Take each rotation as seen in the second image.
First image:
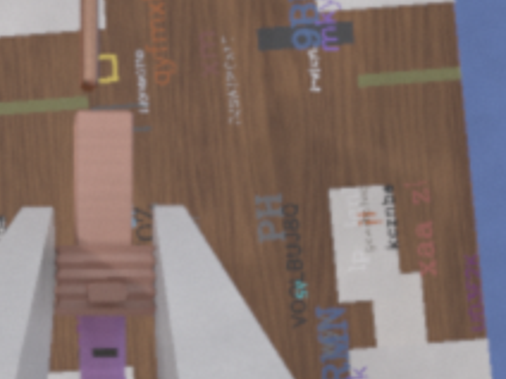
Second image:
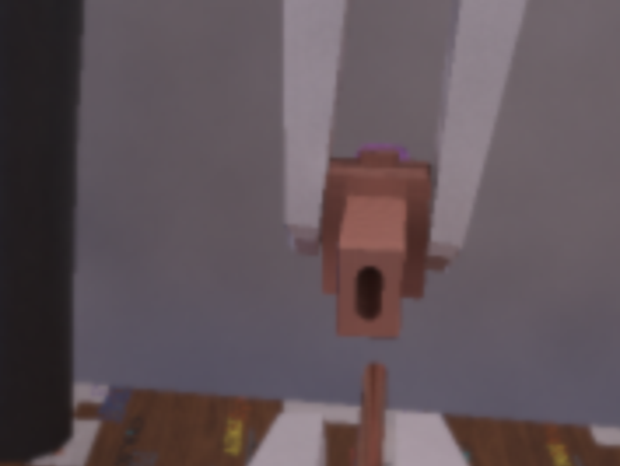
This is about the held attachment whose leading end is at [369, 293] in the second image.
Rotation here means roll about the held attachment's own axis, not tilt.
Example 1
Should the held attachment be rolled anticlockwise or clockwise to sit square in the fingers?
Clockwise

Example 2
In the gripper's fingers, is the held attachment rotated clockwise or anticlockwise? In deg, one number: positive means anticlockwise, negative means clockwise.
5
